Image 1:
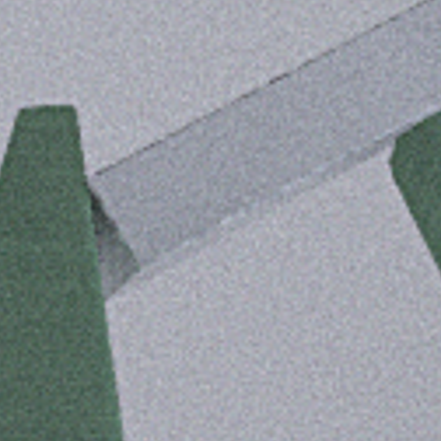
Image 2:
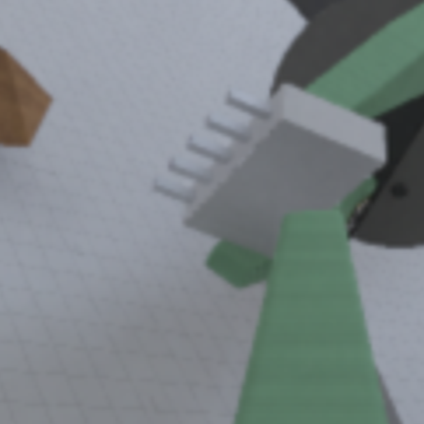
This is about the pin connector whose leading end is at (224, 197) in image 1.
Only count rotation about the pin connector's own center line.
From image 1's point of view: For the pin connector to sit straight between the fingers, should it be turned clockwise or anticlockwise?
Clockwise
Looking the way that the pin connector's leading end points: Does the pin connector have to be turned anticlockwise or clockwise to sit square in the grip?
Clockwise
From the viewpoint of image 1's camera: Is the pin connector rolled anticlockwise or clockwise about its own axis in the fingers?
Anticlockwise
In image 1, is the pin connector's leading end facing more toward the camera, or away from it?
Away
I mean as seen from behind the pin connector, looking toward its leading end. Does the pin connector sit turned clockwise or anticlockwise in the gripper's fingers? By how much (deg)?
Anticlockwise, 28°
